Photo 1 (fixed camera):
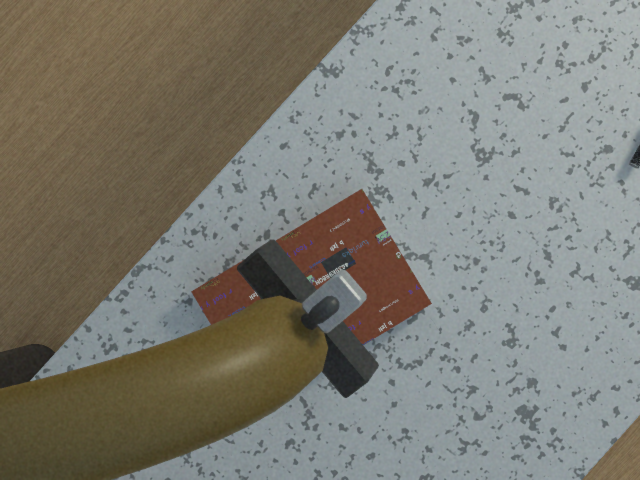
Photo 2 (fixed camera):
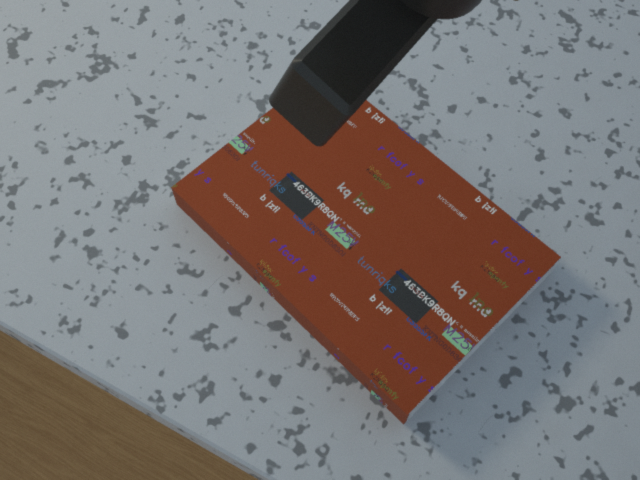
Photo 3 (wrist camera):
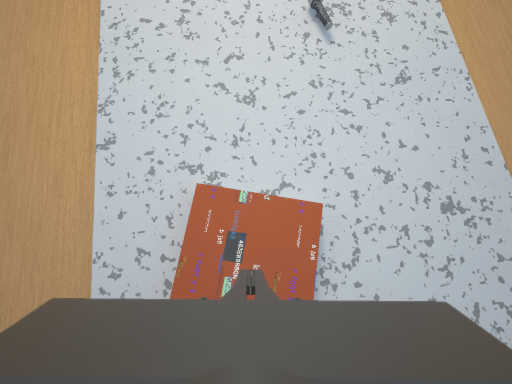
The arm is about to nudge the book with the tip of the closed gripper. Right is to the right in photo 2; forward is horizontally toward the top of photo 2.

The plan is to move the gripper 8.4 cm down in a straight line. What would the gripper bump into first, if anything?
Nothing
